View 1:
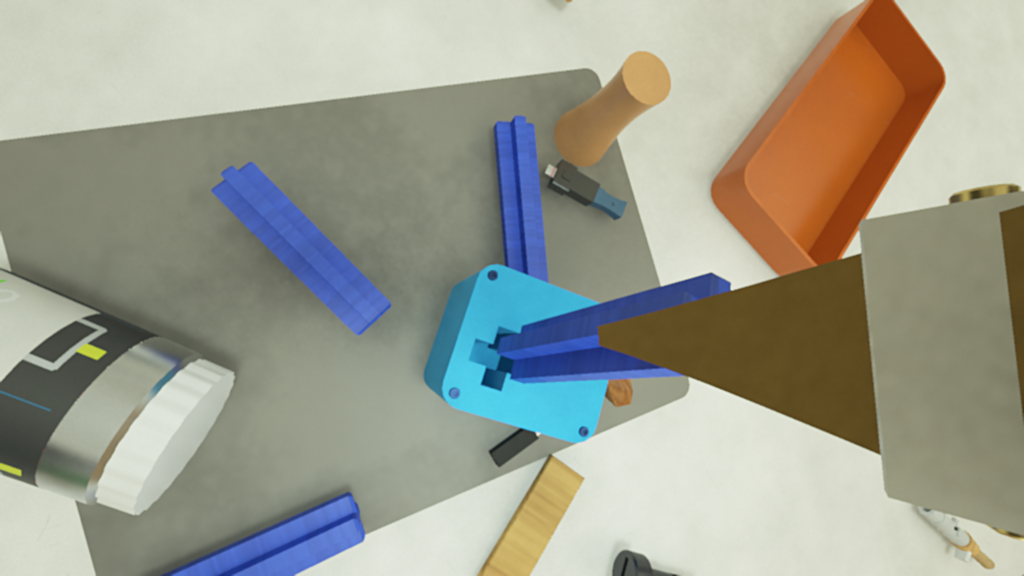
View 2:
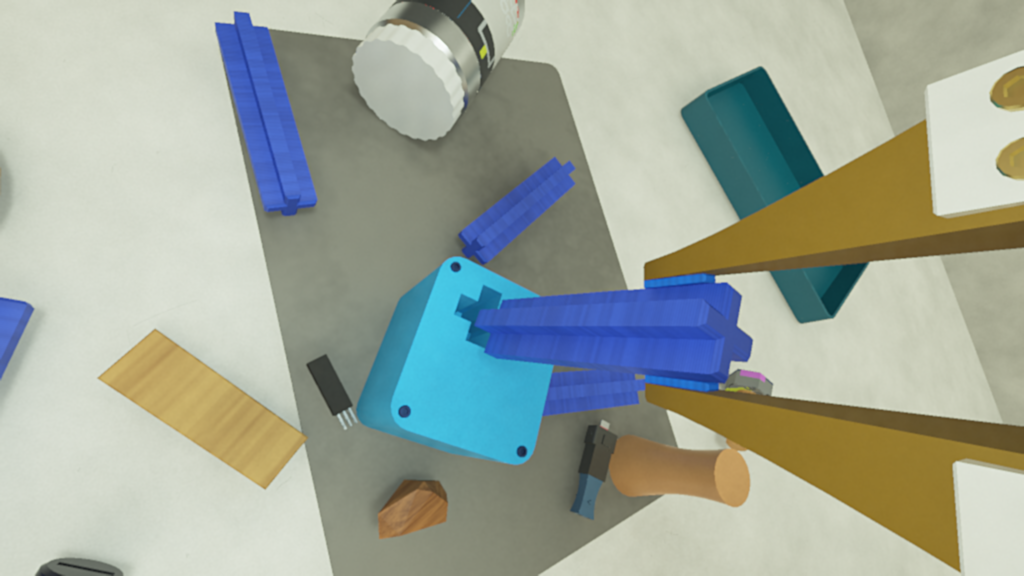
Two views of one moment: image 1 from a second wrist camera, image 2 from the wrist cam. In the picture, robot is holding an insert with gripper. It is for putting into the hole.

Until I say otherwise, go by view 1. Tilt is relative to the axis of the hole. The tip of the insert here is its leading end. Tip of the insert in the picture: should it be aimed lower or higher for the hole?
higher
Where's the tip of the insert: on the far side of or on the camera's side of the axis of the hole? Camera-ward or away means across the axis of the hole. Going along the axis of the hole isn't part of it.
far side
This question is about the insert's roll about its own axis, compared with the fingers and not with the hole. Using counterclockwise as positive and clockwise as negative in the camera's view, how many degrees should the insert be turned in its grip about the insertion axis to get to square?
+22°
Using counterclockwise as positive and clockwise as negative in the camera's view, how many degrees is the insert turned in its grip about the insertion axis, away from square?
-22°
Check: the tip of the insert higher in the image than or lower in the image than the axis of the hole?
higher
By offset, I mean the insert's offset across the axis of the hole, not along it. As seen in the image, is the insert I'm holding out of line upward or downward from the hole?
upward
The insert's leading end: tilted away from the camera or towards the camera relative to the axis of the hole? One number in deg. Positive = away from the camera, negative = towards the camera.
-8
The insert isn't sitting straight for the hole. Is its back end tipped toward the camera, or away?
Away
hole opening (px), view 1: [500, 358]
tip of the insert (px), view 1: [521, 354]
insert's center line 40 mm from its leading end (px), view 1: [581, 344]
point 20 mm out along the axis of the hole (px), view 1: [515, 361]
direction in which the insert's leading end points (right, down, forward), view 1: [-0.45, 0.21, 0.87]
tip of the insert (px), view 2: [497, 328]
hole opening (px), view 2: [484, 316]
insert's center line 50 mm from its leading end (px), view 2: [592, 330]
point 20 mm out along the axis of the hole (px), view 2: [508, 305]
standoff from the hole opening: 8 mm
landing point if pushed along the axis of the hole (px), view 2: [488, 332]
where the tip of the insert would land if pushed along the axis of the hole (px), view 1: [515, 353]
